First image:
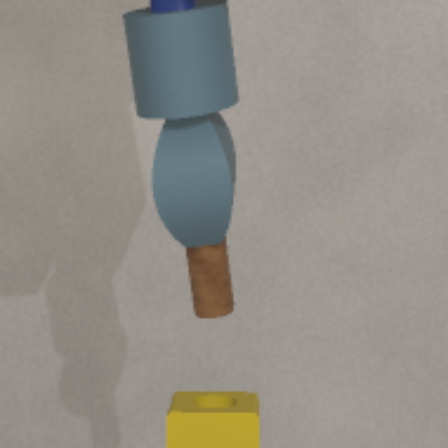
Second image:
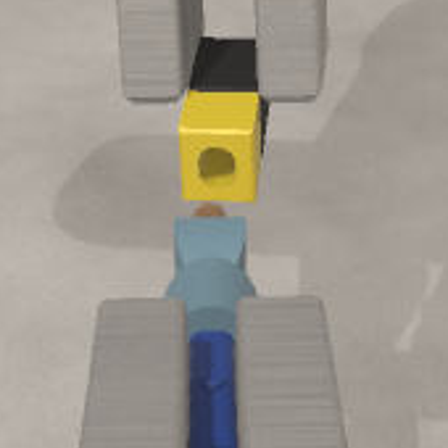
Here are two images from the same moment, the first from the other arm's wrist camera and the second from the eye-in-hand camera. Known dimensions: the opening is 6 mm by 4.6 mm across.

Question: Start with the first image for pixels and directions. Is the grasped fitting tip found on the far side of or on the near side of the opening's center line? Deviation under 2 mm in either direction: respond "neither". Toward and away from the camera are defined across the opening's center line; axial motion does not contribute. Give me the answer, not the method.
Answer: neither
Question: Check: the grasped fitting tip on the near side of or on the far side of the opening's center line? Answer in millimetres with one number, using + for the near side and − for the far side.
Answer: -2
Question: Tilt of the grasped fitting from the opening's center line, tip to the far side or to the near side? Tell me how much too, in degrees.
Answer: 10° to the far side
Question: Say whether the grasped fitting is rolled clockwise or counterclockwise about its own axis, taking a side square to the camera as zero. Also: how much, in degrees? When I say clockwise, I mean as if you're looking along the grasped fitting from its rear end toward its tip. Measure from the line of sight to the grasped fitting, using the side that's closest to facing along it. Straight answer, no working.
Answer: 5° clockwise
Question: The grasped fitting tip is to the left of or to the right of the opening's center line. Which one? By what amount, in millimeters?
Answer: 0 mm
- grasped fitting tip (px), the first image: [214, 309]
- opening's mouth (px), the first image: [214, 401]
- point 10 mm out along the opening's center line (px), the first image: [215, 304]
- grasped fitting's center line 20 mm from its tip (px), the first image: [189, 119]
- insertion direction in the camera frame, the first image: [-0.01, 1.00, 0.06]
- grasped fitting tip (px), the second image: [209, 224]
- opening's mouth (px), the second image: [217, 167]
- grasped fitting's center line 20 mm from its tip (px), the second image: [211, 313]
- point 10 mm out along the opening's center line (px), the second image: [207, 217]
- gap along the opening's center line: 9 mm
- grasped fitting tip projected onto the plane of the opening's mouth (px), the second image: [218, 178]
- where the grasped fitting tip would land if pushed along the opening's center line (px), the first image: [213, 398]
